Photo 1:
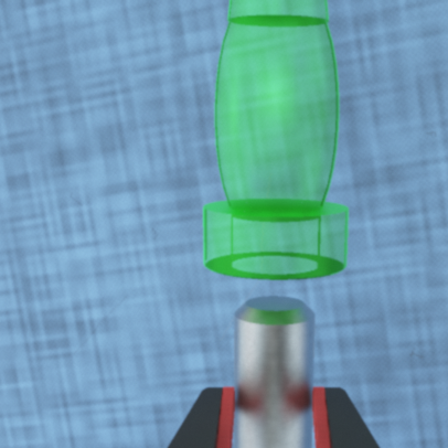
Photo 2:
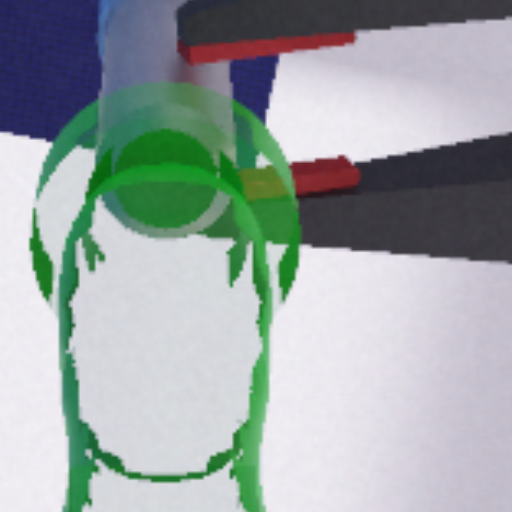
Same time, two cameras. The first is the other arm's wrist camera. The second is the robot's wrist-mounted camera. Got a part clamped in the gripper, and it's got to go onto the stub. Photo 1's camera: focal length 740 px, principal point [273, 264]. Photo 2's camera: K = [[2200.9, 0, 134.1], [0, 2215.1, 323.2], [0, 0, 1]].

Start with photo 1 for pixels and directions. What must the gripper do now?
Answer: It's lined up and straight, so push it straight on.
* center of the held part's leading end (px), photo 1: [275, 264]
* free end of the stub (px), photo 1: [274, 303]
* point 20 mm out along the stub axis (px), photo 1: [276, 193]
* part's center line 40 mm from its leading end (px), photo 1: [278, 33]
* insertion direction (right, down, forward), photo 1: [-0.01, 0.98, 0.20]
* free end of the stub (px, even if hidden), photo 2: [165, 179]
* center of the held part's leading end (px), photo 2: [165, 205]
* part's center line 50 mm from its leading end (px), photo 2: [164, 439]
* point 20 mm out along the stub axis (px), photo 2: [165, 255]
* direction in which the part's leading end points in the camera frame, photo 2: [0.01, -0.41, 0.91]
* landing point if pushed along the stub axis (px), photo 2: [165, 179]
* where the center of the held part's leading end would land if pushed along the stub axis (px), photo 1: [274, 303]
